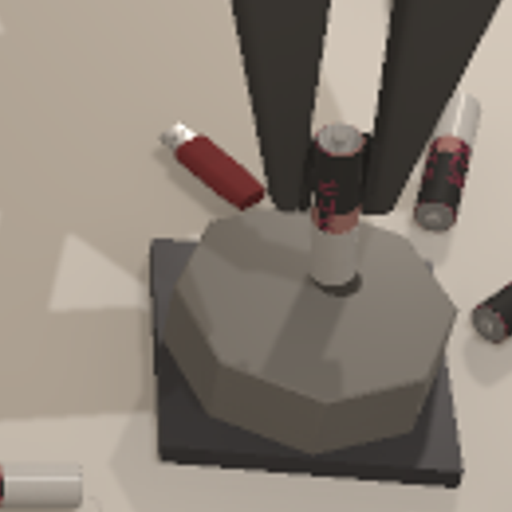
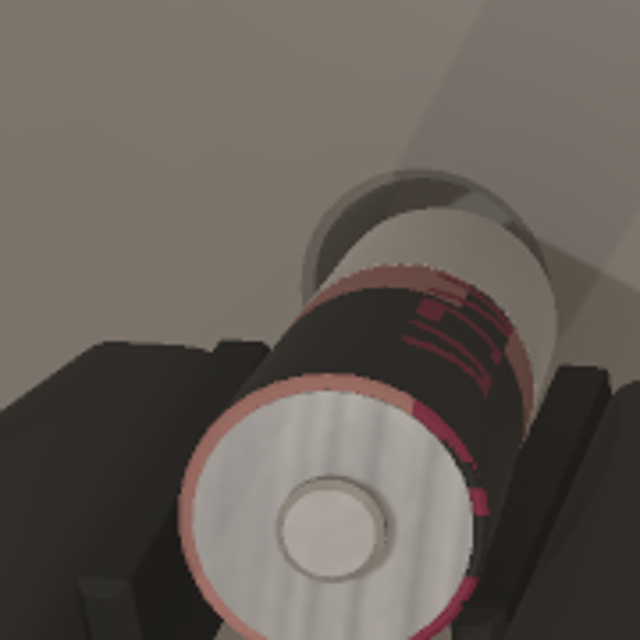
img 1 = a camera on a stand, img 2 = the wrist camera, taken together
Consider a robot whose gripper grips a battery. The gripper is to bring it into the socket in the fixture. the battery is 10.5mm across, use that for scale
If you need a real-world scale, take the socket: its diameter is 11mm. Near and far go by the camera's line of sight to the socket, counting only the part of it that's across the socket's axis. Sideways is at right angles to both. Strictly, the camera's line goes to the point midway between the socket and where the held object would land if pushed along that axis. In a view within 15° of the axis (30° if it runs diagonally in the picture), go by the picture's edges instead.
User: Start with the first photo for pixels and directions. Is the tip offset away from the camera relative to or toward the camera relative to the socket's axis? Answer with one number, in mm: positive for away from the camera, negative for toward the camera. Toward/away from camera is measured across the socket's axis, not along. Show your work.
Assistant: The first photo: tip at (332, 270), socket at (336, 278)
The second photo: tip at (443, 317), socket at (426, 294)
Let g be the gap along the axis, d the offset away from the first photo's camera, and s the offset to the right in the first photo
s ≈ -1.5 mm
In the first photo it looks 1.5 mm out along the axis: 0.71 g + 0.7 d = 1.5
In the second photo it looks 0.0 mm out along the axis: 0.29 g + 0.81 d + 0.5 s = 0.0
Solving: g = 1.9 mm, d = 0.3 mm
So: 0.3
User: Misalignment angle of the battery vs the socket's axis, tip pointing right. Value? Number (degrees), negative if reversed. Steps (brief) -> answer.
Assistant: Tip at (332, 270)
30 mm back along its center line: (337, 181)
If it were straight, that would be at (356, 179)
The difference has a component of 18.2 px left
At about 4.57 px/mm, that's 18.2 / 4.57 = 4.0 mm
Its tail end leans asin(4.0 / 30) = 8° that way, so its tip points right
So: 8
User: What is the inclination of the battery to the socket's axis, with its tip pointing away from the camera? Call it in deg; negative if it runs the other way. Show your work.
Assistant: If it were straight, the battery would be seen about 46° from end-on
It's seen about 43° from end-on
Its tail end leans 46 - 43 = 3° toward the camera, so its tip points away from the camera
So: 3
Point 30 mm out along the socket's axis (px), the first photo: (361, 188)
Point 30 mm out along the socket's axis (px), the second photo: (240, 415)
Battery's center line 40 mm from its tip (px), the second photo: (347, 500)
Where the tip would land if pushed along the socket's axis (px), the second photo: (453, 311)
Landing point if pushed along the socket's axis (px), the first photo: (330, 276)
